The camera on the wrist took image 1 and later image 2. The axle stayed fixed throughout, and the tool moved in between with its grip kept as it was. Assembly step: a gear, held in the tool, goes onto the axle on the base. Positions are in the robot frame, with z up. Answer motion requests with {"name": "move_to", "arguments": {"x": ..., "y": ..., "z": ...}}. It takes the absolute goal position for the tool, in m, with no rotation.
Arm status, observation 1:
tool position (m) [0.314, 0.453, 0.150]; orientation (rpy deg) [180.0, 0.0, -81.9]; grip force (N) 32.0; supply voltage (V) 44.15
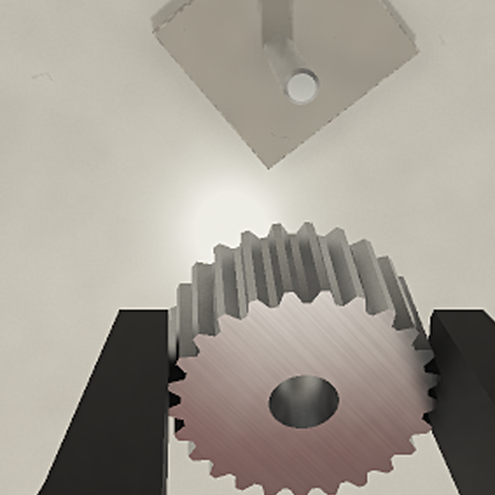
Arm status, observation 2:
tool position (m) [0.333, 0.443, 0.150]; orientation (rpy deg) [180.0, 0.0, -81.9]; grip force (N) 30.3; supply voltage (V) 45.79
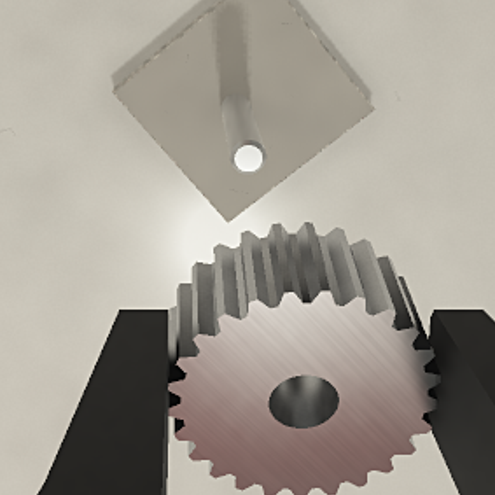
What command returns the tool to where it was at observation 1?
{"name": "move_to", "arguments": {"x": 0.314, "y": 0.453, "z": 0.150}}
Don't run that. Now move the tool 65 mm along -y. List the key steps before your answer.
Now at [0.333, 0.443, 0.150]
Move by [0.000, -0.065, 0.000]
x: 0.333 + 0.000 = 0.333
y: 0.443 - 0.065 = 0.378
z: 0.150 + 0.000 = 0.150
Final answer: {"name": "move_to", "arguments": {"x": 0.333, "y": 0.378, "z": 0.150}}
